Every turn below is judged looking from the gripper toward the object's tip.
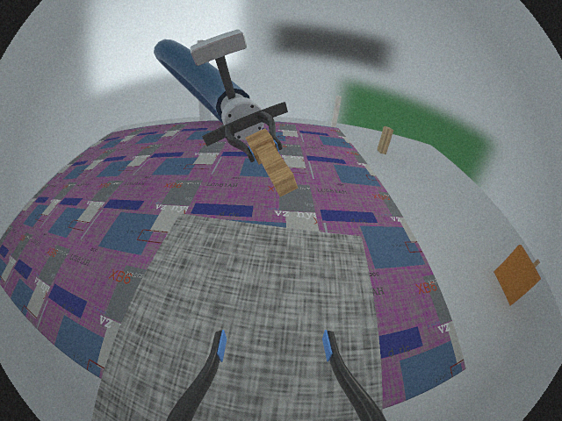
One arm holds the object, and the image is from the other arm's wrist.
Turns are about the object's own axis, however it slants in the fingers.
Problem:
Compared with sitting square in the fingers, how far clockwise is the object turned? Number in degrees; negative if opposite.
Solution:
+4
